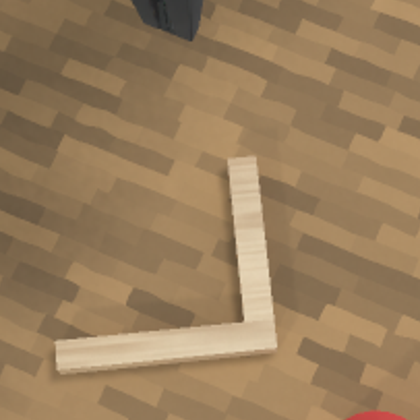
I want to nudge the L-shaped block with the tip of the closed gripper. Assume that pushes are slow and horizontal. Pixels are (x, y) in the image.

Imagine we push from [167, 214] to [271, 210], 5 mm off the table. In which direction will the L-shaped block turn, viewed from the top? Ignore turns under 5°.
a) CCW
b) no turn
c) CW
c
